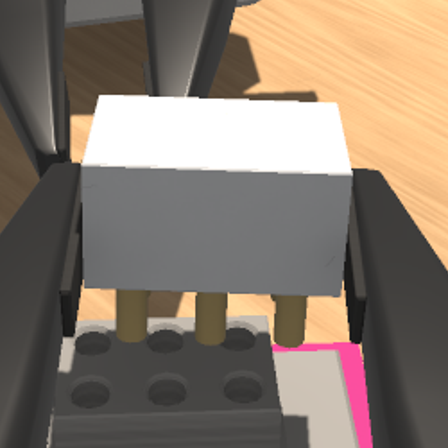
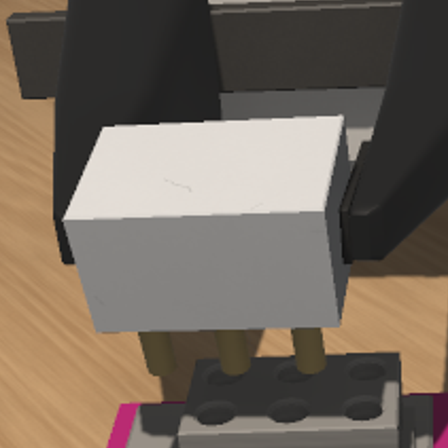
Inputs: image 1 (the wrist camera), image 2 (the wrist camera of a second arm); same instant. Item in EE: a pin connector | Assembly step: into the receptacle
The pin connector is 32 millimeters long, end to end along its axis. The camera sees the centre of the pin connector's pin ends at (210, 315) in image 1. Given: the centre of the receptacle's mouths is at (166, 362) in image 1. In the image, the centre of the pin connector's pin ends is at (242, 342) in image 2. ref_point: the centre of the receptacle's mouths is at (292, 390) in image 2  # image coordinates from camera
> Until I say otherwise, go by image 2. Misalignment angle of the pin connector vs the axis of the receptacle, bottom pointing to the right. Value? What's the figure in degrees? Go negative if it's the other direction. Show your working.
Bottom at (242, 342)
30 mm back along its center line: (208, 175)
If it were straight, that would be at (218, 162)
The difference has a component of 10.3 px to the left
At about 6.9 px/mm, that's 10.3 / 6.9 = 1.5 mm
Its rear end leans asin(1.5 / 30) = 3° that way, so its bottom points to the right
So: 3
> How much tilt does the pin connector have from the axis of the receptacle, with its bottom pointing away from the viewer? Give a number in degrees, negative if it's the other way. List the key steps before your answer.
Bottom at (242, 342)
30 mm back along its center line: (208, 175)
If it were straight, that would be at (218, 162)
The difference has a component of 10.0 px toward the viewer
At about 2.79 px/mm, that's 10.0 / 2.79 = 3.6 mm
Its rear end leans asin(3.6 / 30) = 7° that way, so its bottom points away from the viewer
So: 7
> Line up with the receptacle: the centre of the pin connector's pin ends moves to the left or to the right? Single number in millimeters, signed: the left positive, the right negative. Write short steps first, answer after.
Bottom at (242, 342), receptacle at (292, 390)
Gap along the axis ≈ 9.5 mm
Pushed straight in, it lands at (249, 392)
Its miss has a component of 43.0 px to the left
Scale that way ≈ 6.09 px/mm
Offset = 43.0 / 6.09 = 7.1 mm
So: -7.1
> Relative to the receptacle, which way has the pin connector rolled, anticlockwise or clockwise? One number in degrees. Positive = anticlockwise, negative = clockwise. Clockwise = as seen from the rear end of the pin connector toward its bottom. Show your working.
Across its bottom, its midline runs from (159, 343) to (326, 340)
Matched to the receptacle, that would run from (158, 347) to (326, 336)
So it's rolled about 4° clockwise
So: -4
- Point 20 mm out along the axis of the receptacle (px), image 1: (164, 264)
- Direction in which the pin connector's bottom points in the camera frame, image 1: [-0.04, 0.90, 0.44]
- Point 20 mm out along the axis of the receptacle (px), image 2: (279, 280)
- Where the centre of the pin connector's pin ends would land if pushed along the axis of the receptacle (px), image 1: (210, 360)
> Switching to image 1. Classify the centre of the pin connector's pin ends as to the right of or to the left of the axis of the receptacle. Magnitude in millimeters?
7.1 mm right
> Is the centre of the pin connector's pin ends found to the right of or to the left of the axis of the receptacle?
Right
